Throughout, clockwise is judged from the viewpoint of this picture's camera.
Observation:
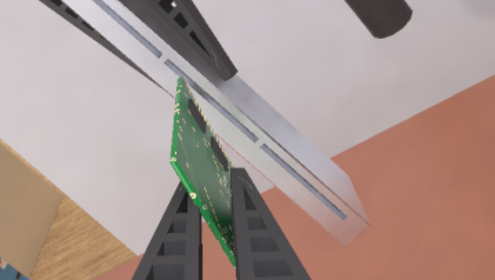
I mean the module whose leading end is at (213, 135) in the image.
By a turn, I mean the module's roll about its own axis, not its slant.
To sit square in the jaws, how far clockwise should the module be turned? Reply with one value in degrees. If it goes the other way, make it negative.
26
